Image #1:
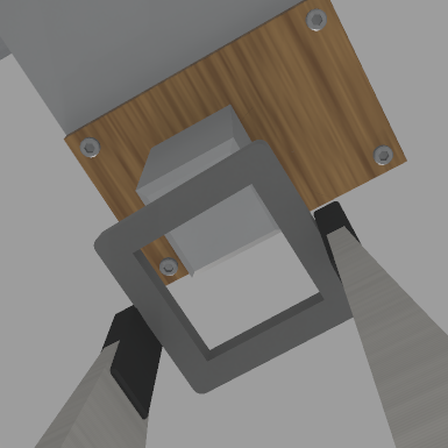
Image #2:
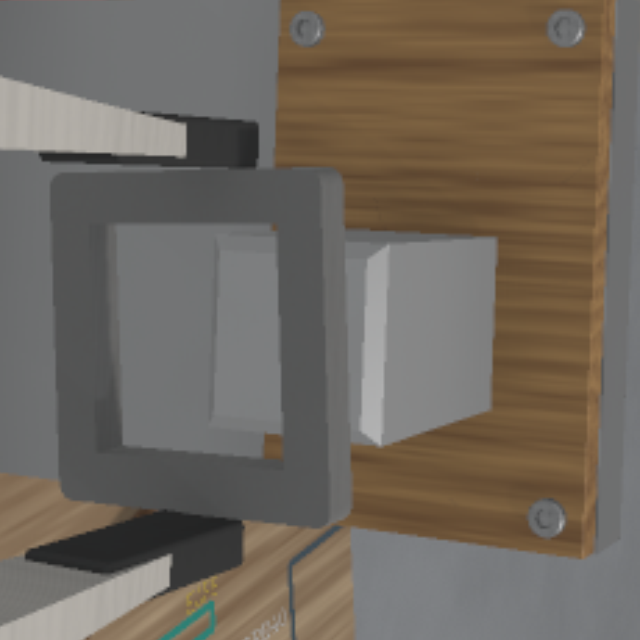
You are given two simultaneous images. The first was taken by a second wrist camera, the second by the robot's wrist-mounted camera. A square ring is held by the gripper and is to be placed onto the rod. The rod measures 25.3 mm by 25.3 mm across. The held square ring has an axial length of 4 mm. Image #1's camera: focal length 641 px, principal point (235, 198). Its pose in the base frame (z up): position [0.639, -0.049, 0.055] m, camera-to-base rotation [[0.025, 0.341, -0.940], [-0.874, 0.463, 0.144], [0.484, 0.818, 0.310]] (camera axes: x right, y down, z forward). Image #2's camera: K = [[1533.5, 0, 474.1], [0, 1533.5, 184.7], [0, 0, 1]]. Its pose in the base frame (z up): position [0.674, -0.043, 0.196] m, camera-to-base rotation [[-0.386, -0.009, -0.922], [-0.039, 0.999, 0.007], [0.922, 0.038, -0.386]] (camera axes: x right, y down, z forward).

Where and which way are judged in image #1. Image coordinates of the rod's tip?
(211, 213)
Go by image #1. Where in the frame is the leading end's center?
(230, 267)
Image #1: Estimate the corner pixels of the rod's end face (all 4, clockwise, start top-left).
(146, 196), (230, 151), (275, 229), (194, 271)
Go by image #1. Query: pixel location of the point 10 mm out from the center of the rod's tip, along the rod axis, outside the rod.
(211, 230)
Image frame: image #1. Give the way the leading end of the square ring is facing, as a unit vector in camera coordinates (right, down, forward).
[0.06, -0.27, 0.96]
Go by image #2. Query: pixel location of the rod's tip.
(288, 338)
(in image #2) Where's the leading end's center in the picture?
(208, 337)
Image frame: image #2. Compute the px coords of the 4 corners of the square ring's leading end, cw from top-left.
(76, 172), (344, 166), (354, 520), (86, 490)
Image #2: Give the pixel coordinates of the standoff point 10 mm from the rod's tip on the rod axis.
(247, 345)
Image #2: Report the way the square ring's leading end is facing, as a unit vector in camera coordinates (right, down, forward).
[0.48, -0.03, 0.88]
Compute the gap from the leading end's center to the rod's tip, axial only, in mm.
24.1 mm
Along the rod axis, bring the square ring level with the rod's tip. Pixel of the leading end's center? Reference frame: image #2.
(312, 321)
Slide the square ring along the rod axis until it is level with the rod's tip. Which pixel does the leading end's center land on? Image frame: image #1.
(228, 220)
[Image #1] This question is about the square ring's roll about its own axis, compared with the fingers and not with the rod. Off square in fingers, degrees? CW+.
-3°
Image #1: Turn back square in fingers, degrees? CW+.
+3°
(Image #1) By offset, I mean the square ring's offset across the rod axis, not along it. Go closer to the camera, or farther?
Closer.
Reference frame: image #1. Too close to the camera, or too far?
Too far.
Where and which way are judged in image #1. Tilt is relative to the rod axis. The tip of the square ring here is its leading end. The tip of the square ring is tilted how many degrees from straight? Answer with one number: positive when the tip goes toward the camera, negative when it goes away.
-4°
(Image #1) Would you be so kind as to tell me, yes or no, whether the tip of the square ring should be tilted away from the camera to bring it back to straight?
No
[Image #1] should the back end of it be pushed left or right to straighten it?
right
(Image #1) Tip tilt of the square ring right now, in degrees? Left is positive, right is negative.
-5°
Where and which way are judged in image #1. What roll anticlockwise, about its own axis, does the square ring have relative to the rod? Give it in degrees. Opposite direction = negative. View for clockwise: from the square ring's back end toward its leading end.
3
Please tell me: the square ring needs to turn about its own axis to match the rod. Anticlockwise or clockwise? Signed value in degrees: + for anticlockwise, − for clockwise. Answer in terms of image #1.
-3
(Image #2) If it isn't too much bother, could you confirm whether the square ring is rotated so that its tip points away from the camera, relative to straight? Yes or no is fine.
No
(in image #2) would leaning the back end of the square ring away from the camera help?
no
